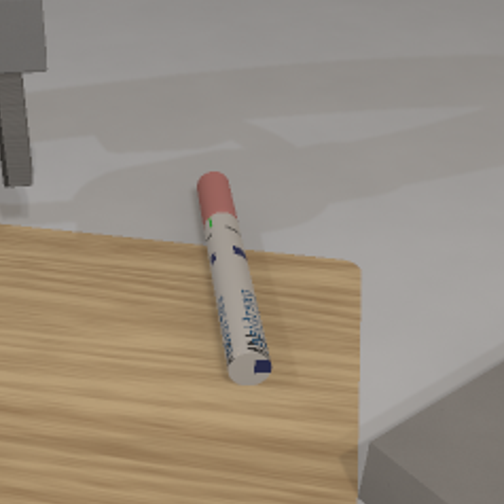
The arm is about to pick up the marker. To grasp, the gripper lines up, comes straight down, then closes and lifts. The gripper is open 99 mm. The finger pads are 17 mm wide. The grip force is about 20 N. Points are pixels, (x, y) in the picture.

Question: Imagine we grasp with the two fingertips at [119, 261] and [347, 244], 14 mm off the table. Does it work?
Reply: No
